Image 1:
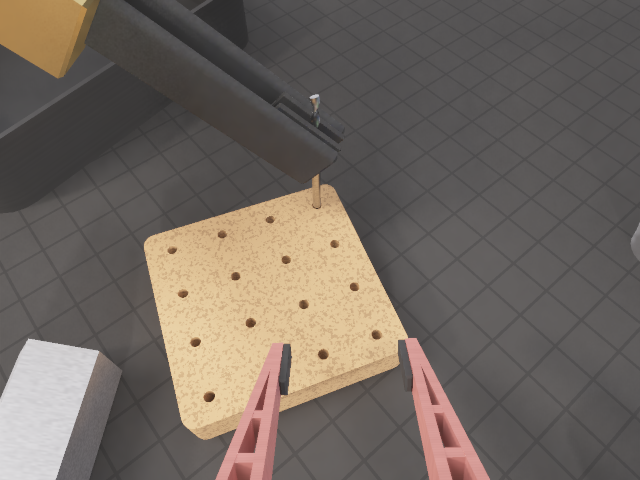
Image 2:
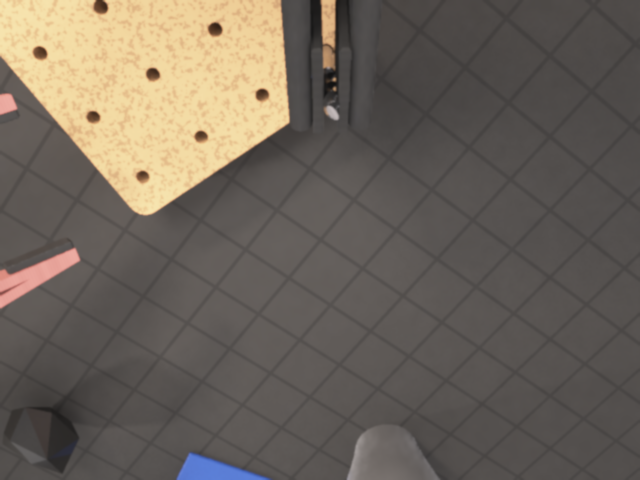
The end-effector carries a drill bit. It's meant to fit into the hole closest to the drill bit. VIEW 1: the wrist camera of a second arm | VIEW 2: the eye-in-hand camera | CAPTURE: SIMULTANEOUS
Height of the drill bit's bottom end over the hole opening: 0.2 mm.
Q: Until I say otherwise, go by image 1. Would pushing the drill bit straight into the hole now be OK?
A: Yes. It's lined up and straight, so slide it straight in.
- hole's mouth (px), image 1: (317, 205)
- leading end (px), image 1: (316, 205)
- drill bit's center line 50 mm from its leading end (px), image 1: (314, 112)
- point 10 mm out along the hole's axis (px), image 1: (316, 189)
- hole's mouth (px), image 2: (326, 51)
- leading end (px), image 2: (325, 51)
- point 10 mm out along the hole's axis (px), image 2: (327, 59)
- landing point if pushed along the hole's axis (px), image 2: (325, 51)
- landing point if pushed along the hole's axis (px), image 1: (316, 205)
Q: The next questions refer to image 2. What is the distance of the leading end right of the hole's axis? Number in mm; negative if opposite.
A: -0.2
